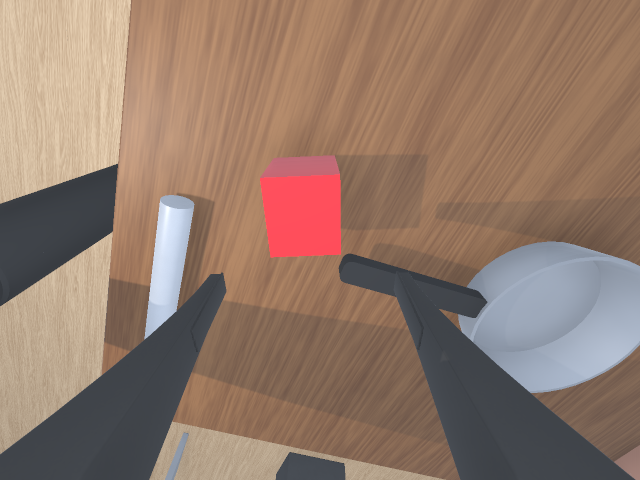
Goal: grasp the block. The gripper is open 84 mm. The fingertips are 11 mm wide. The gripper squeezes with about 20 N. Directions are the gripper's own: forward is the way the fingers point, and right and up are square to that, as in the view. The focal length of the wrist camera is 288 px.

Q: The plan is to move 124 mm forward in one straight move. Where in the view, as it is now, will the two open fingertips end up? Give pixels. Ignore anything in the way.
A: (265, 200) and (360, 199)

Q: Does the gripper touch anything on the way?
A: No

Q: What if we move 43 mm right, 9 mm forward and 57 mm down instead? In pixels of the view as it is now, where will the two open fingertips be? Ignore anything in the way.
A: (314, 349) and (451, 348)

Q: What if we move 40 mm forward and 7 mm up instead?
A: (242, 235) and (380, 234)

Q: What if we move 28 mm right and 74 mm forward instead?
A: (293, 222) and (408, 221)

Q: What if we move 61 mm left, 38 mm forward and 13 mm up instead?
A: (137, 228) and (279, 226)

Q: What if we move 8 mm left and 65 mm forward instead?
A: (240, 228) and (360, 227)

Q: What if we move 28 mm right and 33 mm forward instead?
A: (287, 249) and (427, 248)

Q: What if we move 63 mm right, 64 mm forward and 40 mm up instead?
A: (343, 170) and (476, 169)

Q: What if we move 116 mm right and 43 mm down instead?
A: (442, 342) and (591, 341)
